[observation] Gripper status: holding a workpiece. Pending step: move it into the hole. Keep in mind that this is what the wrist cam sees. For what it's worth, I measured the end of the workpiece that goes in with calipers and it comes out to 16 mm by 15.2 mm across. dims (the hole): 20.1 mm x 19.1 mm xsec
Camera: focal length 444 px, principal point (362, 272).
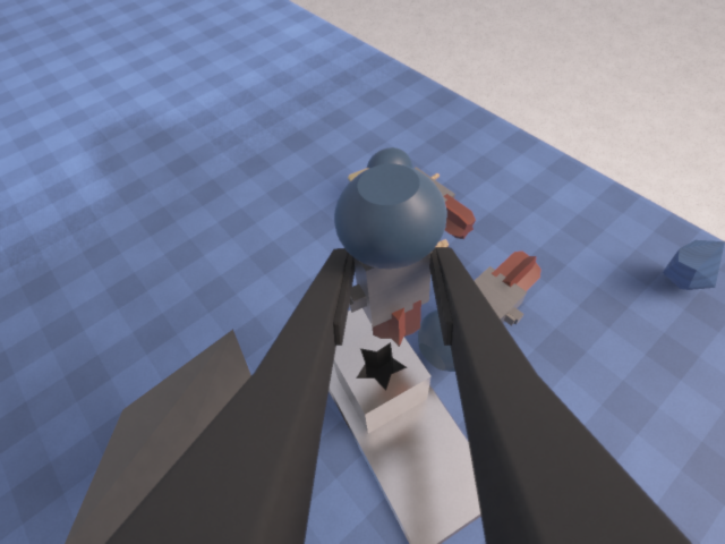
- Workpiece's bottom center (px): (395, 331)
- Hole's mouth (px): (380, 364)
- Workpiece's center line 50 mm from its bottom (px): (390, 234)
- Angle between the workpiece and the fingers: 62°
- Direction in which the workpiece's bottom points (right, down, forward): [0.08, 0.60, 0.79]
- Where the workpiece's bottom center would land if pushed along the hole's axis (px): (395, 357)

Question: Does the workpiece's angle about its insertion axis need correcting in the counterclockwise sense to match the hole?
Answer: Yes.

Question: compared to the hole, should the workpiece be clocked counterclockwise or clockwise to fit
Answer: counterclockwise

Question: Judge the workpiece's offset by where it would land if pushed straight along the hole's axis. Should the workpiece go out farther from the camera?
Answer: No

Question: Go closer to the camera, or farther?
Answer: Closer.

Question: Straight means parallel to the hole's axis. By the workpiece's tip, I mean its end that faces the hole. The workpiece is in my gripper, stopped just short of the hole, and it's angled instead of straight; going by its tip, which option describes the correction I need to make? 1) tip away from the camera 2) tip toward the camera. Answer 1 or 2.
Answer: 1

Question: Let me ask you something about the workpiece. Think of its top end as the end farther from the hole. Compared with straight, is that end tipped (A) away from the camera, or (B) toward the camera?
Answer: A
